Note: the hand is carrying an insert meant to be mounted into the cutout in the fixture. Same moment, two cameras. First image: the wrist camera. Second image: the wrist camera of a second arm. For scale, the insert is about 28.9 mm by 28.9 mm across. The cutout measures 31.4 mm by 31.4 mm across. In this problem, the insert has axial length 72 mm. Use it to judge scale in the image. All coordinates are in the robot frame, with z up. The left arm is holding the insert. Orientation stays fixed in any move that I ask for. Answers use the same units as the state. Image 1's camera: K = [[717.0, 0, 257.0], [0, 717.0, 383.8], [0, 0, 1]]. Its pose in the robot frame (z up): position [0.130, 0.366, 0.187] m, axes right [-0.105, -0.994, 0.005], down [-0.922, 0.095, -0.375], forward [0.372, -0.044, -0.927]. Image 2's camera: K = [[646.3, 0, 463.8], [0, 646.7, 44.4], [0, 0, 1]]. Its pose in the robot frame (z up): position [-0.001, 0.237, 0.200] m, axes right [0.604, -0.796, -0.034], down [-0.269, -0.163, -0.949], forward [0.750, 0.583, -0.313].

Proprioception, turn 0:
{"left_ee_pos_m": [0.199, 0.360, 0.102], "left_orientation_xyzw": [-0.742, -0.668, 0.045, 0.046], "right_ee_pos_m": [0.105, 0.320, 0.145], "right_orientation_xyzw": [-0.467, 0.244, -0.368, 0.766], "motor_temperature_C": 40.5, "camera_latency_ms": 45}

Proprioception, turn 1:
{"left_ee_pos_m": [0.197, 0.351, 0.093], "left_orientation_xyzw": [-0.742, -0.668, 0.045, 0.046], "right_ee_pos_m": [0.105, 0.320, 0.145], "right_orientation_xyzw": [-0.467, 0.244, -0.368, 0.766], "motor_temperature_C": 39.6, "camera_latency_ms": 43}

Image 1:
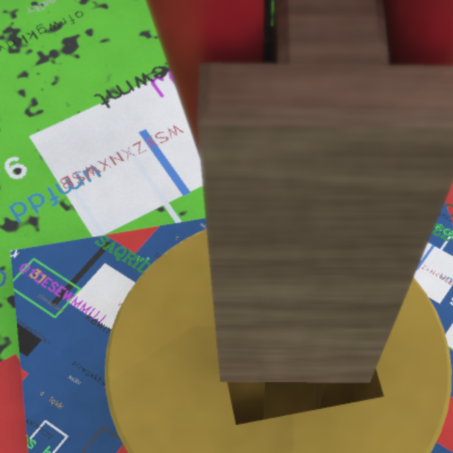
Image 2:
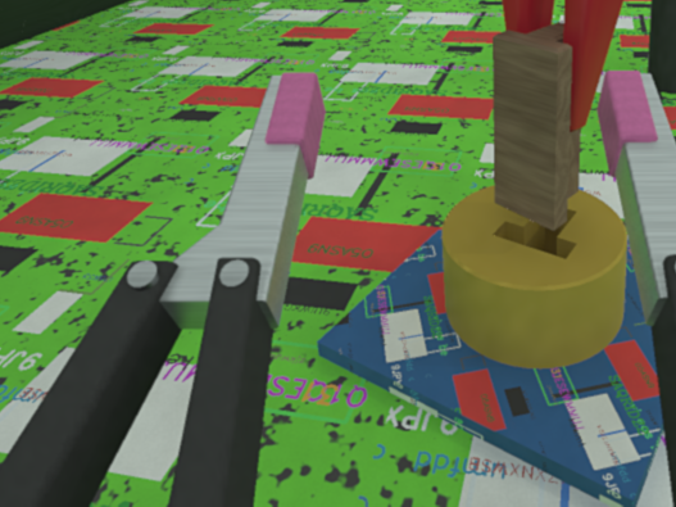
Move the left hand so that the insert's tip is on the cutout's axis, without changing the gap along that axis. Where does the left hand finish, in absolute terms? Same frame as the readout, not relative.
[0.196, 0.350, 0.093]
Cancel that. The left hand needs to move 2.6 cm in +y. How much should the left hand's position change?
[0.000, 0.026, 0.000]
